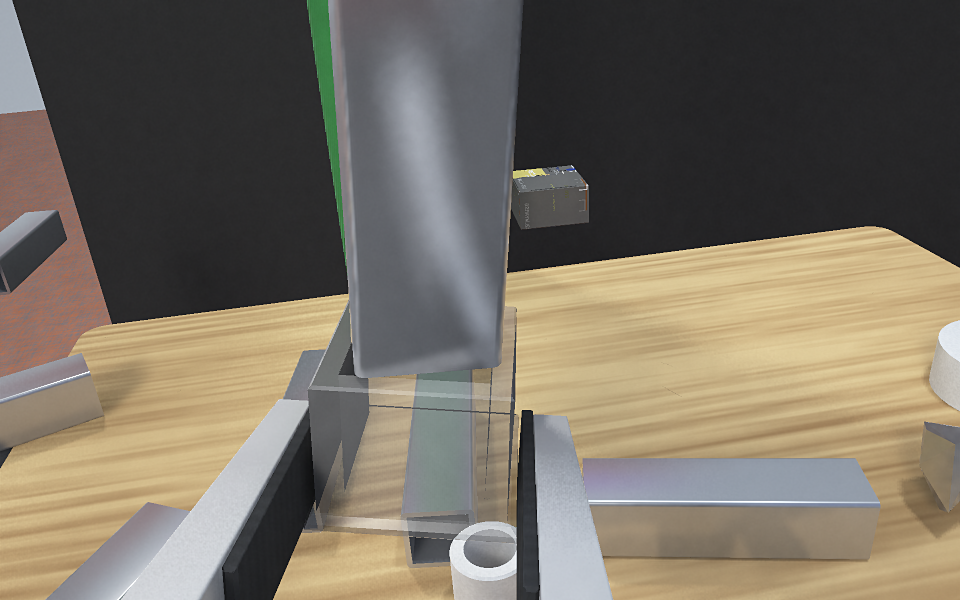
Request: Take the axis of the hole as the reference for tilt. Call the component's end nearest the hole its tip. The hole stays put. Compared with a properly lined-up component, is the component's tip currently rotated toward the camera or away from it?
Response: The tip is rotated 7° away from the camera.
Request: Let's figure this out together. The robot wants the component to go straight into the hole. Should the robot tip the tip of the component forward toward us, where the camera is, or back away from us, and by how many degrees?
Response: Forward toward us, 7 degrees.
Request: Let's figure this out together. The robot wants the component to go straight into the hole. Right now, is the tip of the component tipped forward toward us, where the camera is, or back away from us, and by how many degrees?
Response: Back away from us, 7 degrees.
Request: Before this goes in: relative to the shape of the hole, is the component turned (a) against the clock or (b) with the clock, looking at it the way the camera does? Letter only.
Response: a
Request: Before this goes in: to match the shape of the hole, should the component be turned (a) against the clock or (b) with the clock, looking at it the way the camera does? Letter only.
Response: b
